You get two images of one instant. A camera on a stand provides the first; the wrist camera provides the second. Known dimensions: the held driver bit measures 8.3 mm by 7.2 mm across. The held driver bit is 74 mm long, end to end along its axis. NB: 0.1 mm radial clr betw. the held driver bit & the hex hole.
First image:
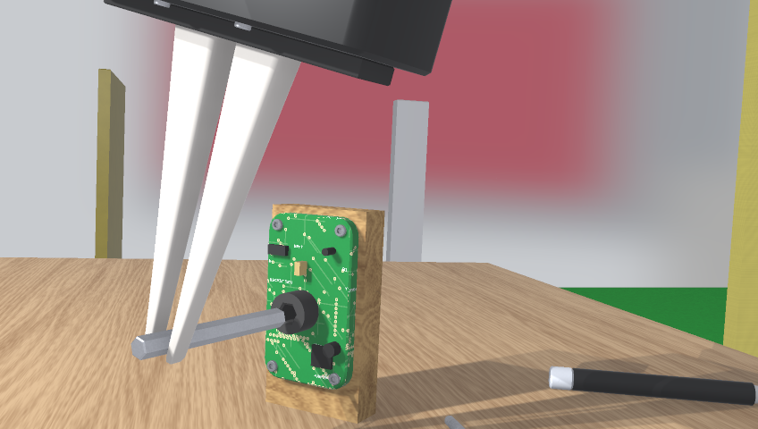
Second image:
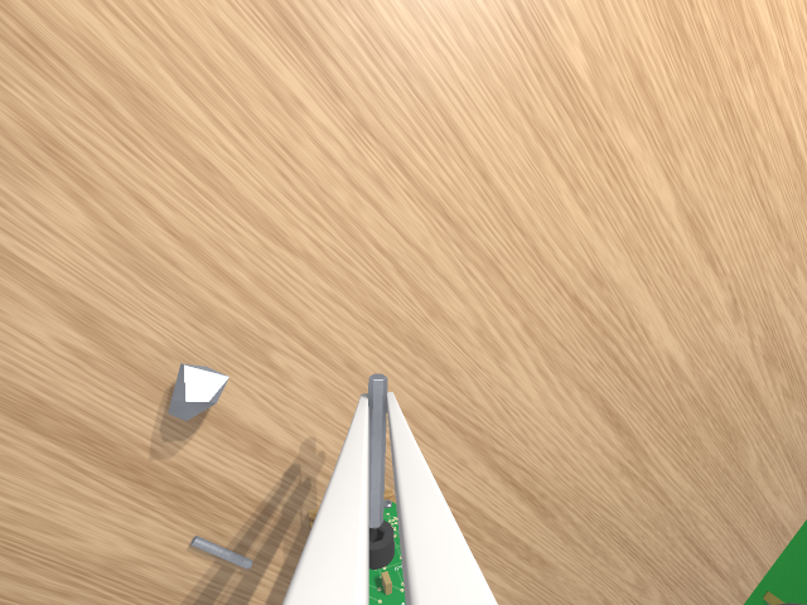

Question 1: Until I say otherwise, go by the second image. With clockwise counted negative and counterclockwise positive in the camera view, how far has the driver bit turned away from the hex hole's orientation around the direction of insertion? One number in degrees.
-15°
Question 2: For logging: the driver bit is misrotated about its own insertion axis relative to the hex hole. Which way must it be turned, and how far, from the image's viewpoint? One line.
counterclockwise 15 degrees
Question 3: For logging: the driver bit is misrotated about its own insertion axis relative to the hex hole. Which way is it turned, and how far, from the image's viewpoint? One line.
clockwise 15 degrees
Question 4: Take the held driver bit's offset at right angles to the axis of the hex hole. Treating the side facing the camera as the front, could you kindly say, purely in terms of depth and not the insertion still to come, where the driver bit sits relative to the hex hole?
Behind it
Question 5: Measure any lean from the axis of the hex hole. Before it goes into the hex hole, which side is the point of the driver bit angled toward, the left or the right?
It's angled toward the left.
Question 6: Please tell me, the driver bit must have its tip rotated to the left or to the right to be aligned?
To the right.
